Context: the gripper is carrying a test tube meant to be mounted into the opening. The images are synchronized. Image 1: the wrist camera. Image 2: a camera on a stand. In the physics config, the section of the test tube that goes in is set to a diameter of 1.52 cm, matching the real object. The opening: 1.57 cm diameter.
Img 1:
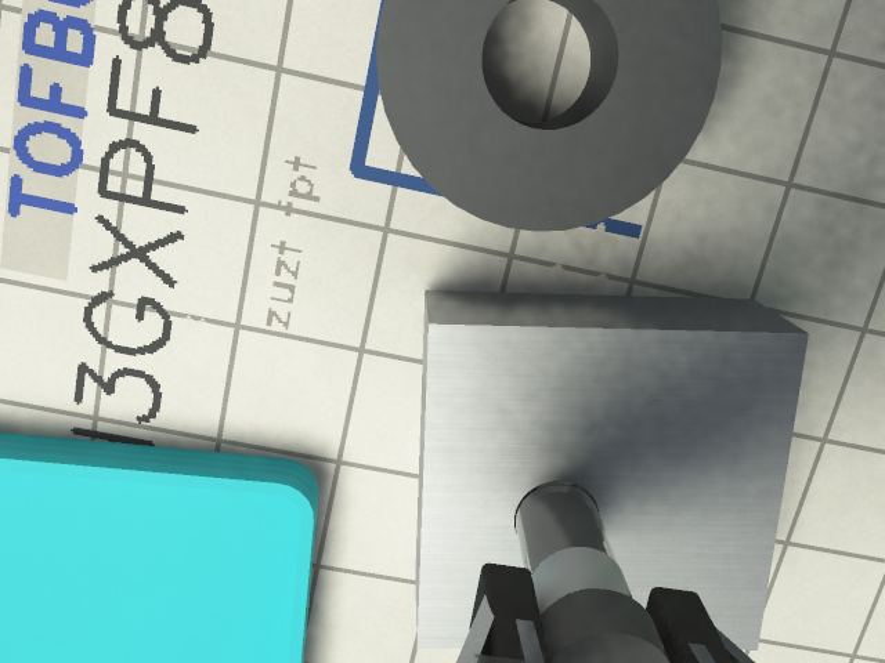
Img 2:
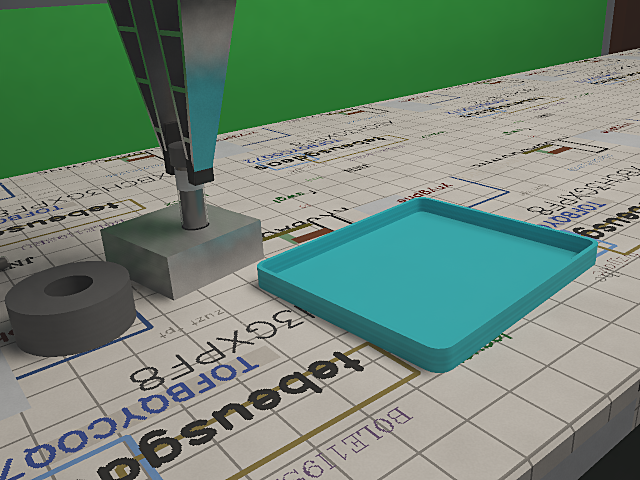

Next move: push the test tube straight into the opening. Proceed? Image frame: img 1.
Yes. It's lined up and straight, so push it straight in.
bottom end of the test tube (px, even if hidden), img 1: (556, 519)
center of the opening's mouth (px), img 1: (556, 519)
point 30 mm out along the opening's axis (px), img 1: (590, 616)
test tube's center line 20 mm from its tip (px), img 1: (574, 579)
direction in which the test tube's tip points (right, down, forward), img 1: [-0.02, -0.27, 0.96]
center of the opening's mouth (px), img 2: (195, 225)
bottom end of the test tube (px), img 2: (195, 224)
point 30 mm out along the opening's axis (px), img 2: (188, 174)
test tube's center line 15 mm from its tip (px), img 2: (192, 200)
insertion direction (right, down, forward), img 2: [0.05, 0.93, 0.37]
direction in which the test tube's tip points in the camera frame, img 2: [0.03, 0.92, 0.39]
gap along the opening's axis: 0.4 mm
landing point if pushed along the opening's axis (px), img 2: (195, 225)
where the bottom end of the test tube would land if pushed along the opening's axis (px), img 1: (556, 518)
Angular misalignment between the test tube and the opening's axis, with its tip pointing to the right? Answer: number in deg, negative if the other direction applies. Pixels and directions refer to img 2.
-1
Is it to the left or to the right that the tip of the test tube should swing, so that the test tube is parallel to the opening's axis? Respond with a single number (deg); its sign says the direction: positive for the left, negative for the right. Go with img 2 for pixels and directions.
-1
